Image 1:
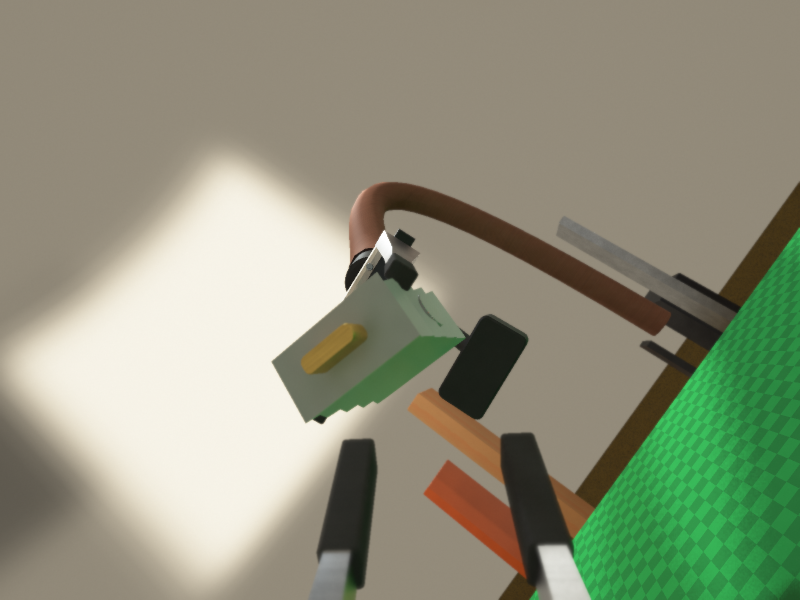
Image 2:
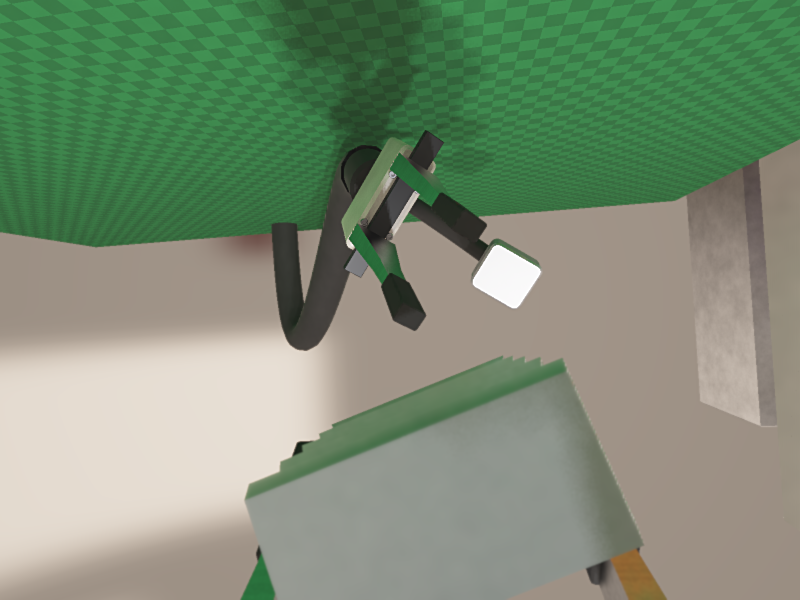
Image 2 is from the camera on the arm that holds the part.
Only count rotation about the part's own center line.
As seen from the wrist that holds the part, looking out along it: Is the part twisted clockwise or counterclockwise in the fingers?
Counterclockwise
